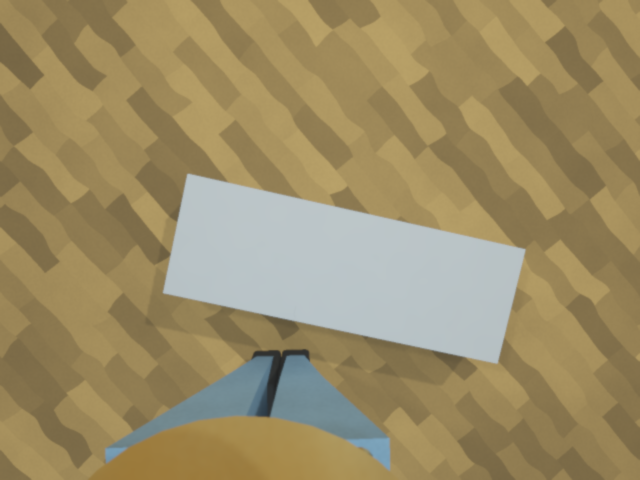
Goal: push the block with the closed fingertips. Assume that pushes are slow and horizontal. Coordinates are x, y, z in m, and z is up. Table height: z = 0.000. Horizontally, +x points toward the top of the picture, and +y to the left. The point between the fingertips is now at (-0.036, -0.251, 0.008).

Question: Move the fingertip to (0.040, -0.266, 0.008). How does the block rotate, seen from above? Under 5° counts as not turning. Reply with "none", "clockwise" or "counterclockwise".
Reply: clockwise

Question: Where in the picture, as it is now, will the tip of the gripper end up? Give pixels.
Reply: (322, 160)

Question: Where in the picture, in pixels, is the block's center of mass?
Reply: (343, 267)

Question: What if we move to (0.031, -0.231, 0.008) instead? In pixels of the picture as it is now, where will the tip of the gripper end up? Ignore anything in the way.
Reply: (225, 185)

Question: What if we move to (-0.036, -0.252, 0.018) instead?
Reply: (283, 383)
